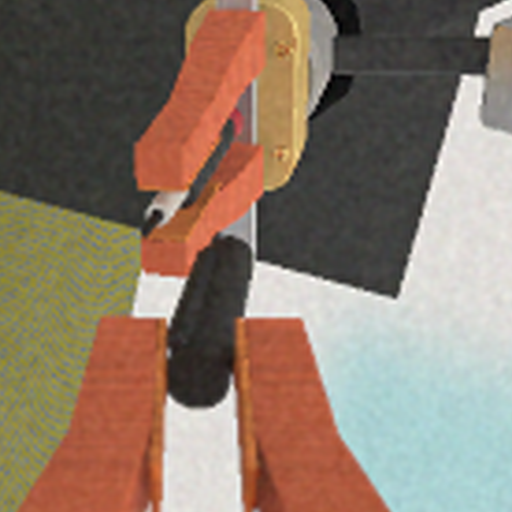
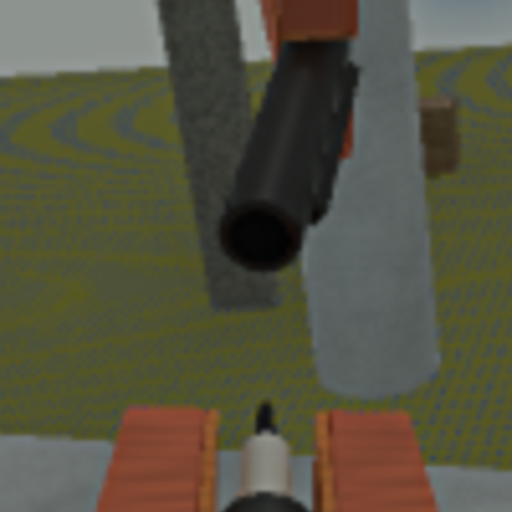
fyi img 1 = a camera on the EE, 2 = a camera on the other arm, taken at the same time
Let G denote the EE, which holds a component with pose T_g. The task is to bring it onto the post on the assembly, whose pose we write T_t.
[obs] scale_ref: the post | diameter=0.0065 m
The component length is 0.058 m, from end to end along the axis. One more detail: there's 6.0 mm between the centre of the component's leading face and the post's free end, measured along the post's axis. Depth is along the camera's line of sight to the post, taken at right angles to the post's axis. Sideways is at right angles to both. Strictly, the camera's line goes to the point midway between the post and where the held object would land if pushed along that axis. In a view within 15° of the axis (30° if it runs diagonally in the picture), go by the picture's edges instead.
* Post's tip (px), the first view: (145, 233)
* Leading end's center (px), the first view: (229, 259)
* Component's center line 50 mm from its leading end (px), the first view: (202, 358)
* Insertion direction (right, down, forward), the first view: [0.29, -0.48, 0.83]
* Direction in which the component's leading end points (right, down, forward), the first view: [0.16, -0.35, 0.93]
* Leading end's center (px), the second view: (259, 237)
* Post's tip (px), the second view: (265, 407)
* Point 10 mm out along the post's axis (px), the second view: (265, 367)
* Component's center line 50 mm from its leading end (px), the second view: (311, 64)
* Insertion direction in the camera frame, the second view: [-0.04, 0.52, -0.86]
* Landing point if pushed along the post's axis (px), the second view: (259, 259)
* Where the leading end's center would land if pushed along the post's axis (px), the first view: (235, 247)
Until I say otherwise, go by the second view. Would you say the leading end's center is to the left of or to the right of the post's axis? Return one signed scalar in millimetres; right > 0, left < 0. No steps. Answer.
-0.7
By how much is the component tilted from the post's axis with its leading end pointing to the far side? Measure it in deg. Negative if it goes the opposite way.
7.8
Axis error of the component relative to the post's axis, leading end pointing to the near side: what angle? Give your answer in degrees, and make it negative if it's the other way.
-7.8
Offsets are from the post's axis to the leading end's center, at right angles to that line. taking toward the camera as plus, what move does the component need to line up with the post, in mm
-21.5 mm
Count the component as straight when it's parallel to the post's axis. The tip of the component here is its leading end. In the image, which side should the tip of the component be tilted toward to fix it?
Right
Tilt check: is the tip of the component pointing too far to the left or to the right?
left
